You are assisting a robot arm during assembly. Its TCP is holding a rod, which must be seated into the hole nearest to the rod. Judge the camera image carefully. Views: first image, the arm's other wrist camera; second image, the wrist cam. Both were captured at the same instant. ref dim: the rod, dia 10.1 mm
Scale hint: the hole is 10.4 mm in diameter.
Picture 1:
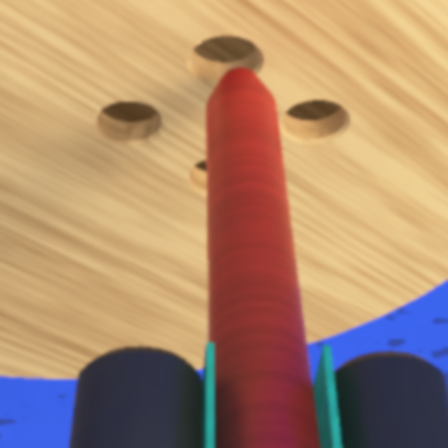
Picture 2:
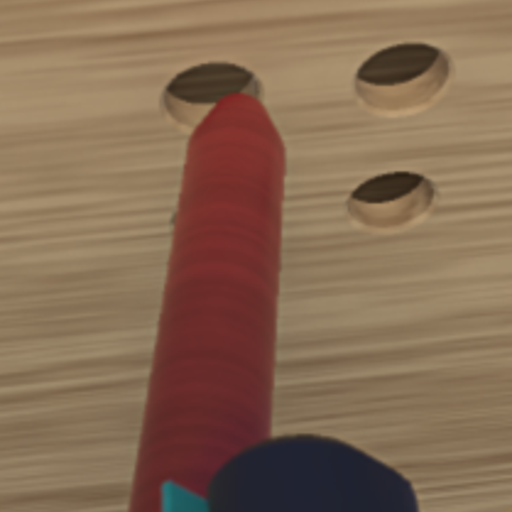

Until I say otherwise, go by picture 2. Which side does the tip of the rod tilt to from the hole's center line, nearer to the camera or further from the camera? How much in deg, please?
Further, 12°
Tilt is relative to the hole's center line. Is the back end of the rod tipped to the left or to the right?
left
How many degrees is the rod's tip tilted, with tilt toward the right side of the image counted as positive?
10°
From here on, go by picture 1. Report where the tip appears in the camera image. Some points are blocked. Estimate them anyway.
(239, 84)
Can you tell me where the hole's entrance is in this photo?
(225, 61)
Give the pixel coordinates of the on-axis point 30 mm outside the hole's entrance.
(232, 250)
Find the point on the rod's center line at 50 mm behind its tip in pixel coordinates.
(260, 387)
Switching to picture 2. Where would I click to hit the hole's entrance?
(212, 100)
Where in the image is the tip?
(240, 116)
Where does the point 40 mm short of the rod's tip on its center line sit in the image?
(206, 434)
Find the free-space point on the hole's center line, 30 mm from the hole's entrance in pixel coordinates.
(253, 351)
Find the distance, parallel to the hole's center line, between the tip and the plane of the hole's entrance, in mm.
2.9 mm
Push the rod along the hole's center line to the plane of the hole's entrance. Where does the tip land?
(236, 96)
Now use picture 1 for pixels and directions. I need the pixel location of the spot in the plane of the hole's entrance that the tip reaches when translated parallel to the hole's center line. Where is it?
(238, 69)
